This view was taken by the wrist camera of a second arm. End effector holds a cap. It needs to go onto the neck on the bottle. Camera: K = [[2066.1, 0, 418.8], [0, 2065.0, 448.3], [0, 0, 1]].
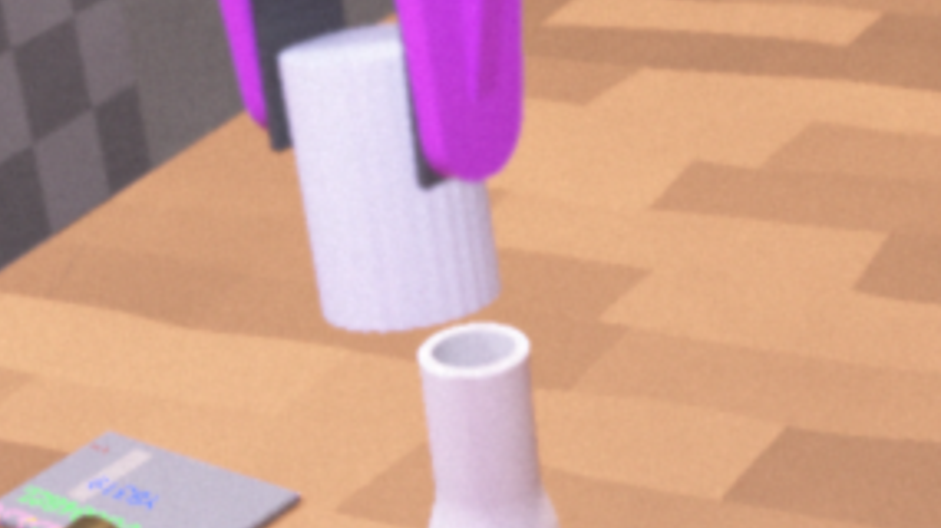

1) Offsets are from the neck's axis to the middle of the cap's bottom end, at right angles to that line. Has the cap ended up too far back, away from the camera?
No

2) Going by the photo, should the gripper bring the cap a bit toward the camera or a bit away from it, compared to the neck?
A bit away from the camera, 9.7 mm.

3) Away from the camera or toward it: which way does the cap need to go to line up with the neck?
away

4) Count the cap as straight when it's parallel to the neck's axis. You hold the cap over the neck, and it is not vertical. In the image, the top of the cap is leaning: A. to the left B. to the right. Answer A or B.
A

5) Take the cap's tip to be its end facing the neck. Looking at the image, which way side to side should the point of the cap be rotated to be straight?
Left

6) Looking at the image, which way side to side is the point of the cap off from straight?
Right

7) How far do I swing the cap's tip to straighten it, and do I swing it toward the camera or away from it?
8°, away from the camera

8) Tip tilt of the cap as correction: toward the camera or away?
As correction, the tip should be tilted 8° away from the camera.

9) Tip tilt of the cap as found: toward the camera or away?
As found, the tip is tilted 8° toward the camera.

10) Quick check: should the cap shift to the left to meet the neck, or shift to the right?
It should shift to the right.

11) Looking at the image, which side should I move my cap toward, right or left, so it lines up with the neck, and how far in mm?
Right, 5.6 mm
